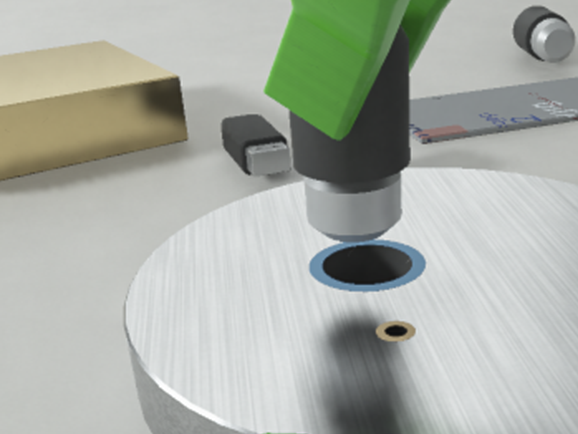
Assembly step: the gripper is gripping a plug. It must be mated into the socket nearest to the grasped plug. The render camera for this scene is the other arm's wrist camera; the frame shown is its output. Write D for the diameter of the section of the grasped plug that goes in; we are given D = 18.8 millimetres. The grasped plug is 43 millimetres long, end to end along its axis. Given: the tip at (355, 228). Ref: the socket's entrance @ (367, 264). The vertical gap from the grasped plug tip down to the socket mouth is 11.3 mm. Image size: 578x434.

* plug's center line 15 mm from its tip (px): (351, 156)
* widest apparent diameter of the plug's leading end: 66 px
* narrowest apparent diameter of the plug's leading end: 27 px
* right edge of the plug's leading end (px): (387, 226)
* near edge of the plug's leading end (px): (355, 242)
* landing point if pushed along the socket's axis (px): (357, 278)
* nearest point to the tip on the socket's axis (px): (365, 214)
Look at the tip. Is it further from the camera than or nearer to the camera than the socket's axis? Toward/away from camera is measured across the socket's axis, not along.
nearer
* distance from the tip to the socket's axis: 7.0 mm
